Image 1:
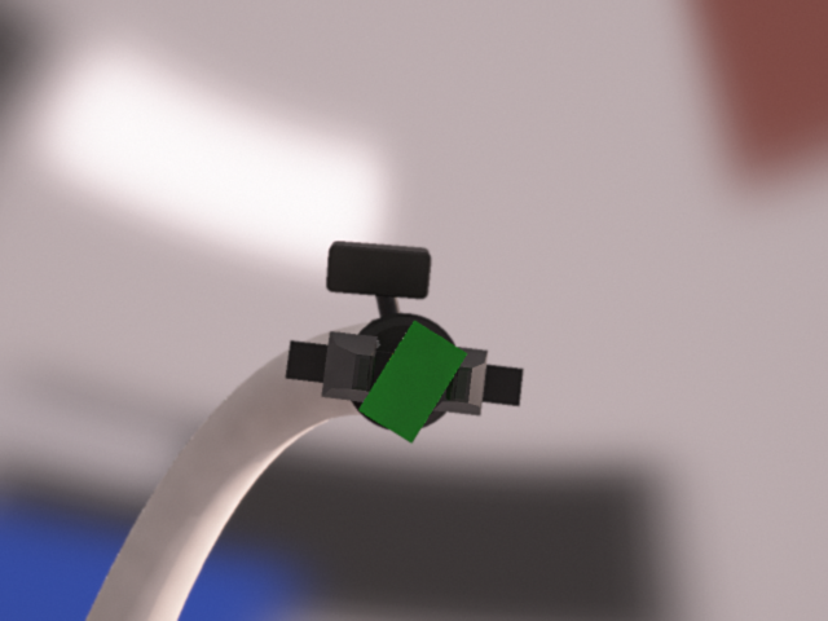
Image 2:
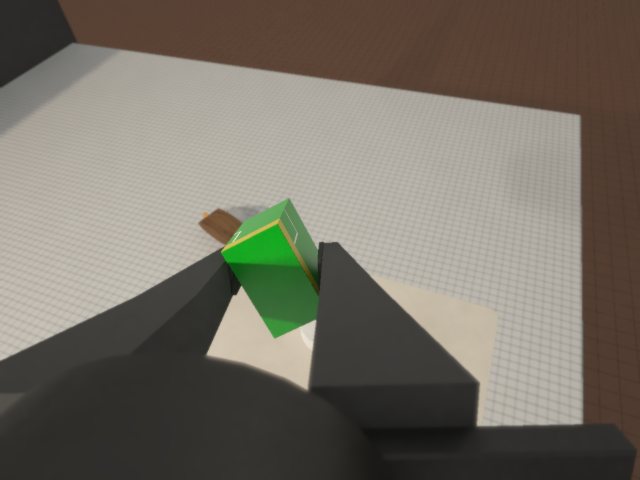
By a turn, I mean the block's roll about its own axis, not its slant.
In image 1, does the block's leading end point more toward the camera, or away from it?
Toward
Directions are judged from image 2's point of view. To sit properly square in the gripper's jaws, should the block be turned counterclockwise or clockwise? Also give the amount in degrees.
25° clockwise
